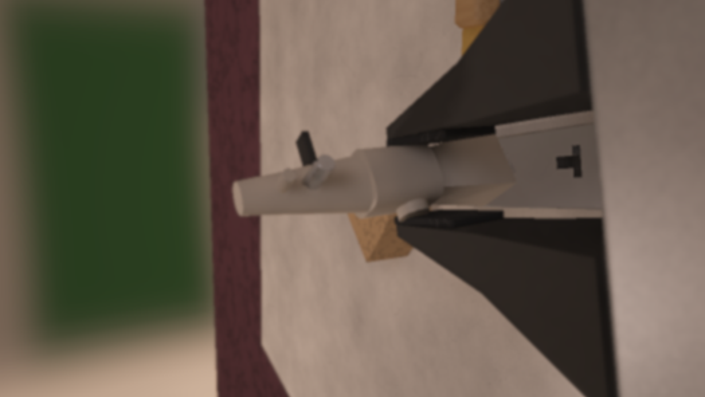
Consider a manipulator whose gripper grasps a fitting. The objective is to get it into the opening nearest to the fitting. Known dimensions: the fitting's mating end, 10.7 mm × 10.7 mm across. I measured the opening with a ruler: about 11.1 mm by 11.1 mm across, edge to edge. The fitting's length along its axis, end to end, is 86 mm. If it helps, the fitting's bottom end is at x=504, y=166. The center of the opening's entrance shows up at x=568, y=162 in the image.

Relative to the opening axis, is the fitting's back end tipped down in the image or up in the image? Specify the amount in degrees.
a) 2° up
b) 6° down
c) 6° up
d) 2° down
d

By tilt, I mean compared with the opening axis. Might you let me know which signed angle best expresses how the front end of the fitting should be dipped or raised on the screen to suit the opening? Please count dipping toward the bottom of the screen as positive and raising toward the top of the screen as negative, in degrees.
+2°

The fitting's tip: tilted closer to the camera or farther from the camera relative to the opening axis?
Farther

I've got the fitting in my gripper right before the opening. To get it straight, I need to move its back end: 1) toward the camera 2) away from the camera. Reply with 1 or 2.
2

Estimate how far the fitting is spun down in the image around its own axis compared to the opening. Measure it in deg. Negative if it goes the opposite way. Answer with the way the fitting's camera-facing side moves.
-25

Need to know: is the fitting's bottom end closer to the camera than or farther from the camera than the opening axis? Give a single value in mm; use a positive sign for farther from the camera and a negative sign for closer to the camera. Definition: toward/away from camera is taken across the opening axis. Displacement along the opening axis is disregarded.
-0.2

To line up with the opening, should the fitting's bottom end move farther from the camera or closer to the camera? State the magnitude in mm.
0.2 mm farther

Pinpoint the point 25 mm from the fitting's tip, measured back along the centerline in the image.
x=443, y=174

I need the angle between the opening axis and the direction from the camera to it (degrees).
43

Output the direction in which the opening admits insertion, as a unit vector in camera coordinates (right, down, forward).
[0.88, -0.07, 0.47]

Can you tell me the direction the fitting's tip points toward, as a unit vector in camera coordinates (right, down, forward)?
[0.85, -0.11, 0.52]

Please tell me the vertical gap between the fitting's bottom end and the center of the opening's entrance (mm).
28.9

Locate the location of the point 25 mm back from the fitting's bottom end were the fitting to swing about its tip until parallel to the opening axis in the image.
x=439, y=170

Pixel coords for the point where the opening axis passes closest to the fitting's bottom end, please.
x=504, y=166

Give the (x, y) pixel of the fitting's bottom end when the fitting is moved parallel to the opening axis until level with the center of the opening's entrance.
x=568, y=162
